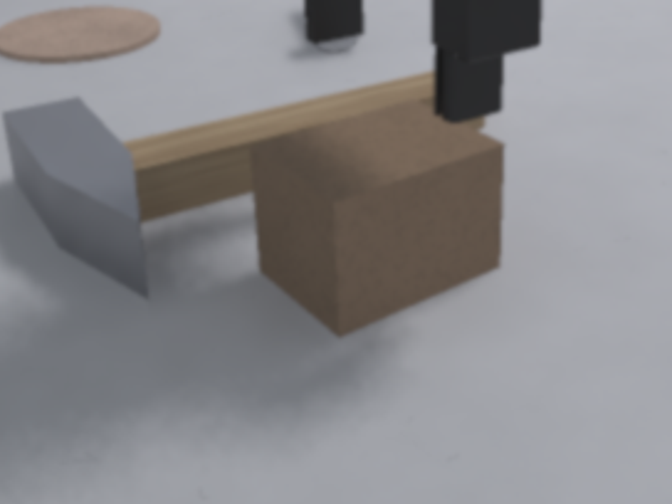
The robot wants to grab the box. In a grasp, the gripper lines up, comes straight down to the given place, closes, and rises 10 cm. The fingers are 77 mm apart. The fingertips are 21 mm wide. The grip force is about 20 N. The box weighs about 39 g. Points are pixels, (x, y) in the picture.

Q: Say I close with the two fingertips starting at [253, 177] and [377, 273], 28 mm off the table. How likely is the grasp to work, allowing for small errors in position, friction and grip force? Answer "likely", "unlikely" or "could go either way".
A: likely
